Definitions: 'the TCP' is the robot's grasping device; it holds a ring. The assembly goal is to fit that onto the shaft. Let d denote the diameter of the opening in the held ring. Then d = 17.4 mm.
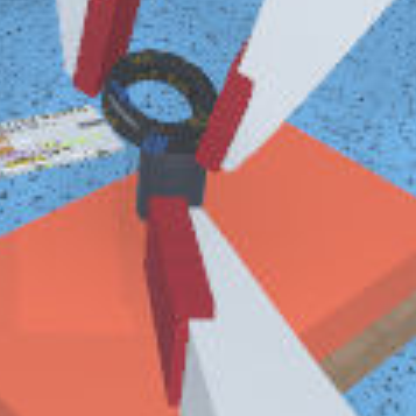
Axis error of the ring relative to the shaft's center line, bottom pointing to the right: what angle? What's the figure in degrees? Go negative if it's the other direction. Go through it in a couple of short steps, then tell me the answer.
Bottom at (156, 109)
10 mm back along its center line: (168, 81)
If it were straight, that would be at (159, 72)
The difference has a component of 9.7 px to the right
At about 4.37 px/mm, that's 9.7 / 4.37 = 2.2 mm
Its rear end leans asin(2.2 / 10) = 13° that way, so its bottom points to the left
=> -13
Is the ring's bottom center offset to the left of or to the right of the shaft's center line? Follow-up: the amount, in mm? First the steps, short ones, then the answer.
Bottom at (156, 109), shaft at (175, 139)
Gap along the axis ≈ 8.2 mm
Pushed straight on, it lands at (154, 138)
Its miss has a component of 20.5 px to the left
Scale that way ≈ 4.2 px/mm
Offset = 20.5 / 4.2 = 4.9 mm
=> 4.9 mm left
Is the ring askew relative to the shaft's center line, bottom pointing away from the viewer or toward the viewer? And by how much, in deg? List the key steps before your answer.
If it were straight, the ring would be seen about 58° from end-on
It's seen about 43° from end-on
Its rear end leans 58 - 43 = 15° toward the viewer, so its bottom points away from the viewer
=> 15° away
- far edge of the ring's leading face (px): (163, 68)
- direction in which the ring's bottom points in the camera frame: [-0.16, 0.66, 0.73]
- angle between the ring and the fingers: 11°
